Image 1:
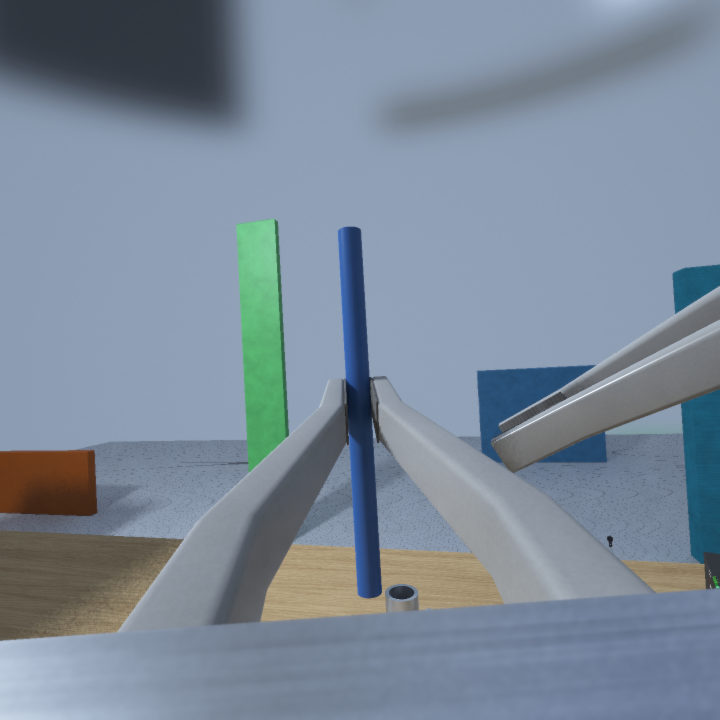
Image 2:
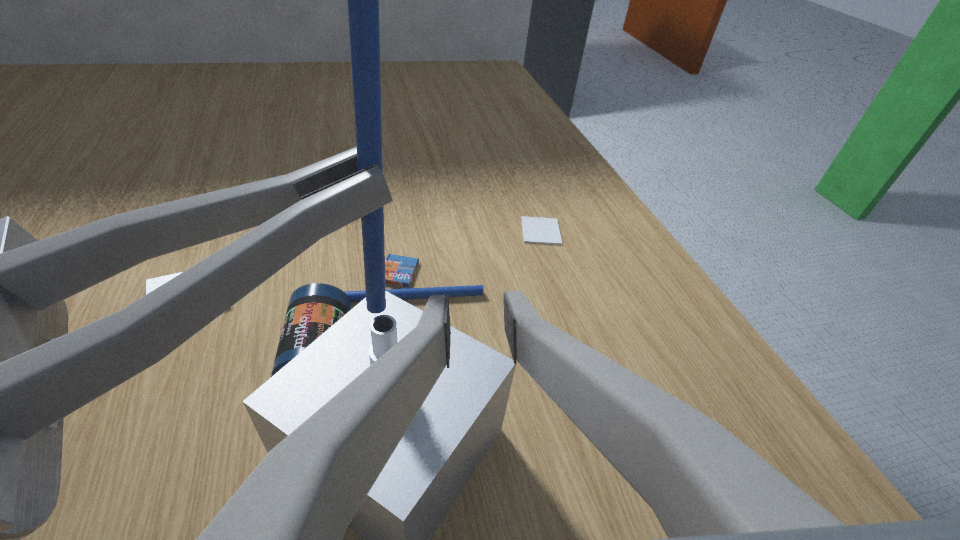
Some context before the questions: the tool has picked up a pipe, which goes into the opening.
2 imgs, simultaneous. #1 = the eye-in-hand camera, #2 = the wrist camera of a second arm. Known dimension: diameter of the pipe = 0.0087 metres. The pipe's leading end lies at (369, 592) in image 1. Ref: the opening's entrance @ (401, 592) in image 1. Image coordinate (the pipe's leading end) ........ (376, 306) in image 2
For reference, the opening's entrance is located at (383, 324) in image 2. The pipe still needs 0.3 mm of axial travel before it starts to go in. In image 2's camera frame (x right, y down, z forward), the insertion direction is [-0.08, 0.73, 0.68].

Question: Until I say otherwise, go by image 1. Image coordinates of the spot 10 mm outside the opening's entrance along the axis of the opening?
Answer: (399, 563)
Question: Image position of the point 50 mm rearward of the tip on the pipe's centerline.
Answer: (361, 448)
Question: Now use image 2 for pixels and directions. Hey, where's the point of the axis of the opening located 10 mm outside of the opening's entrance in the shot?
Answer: (381, 309)
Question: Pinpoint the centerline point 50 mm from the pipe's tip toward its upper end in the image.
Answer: (372, 217)
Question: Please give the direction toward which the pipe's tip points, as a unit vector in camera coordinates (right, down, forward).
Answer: [-0.11, 0.74, 0.66]
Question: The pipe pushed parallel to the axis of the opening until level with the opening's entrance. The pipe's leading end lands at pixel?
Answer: (376, 307)
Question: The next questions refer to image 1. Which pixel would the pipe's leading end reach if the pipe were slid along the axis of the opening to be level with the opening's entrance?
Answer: (369, 593)
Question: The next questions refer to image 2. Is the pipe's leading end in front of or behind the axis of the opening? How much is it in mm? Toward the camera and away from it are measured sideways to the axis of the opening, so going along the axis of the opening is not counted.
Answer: Behind, 11 mm
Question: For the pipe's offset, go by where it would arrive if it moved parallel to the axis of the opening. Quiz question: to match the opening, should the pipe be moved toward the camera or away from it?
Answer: Toward it
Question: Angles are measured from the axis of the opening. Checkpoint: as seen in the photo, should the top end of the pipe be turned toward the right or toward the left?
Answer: left
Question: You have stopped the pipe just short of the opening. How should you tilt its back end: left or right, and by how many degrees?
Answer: Left, 2.2°
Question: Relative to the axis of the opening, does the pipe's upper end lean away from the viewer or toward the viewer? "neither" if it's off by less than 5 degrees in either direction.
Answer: neither
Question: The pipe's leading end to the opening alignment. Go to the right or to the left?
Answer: Right
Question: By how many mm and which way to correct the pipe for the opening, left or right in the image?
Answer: 2 mm right
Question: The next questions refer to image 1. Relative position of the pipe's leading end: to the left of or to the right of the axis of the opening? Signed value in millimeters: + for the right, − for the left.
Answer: -11
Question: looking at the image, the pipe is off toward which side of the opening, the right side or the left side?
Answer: the left side
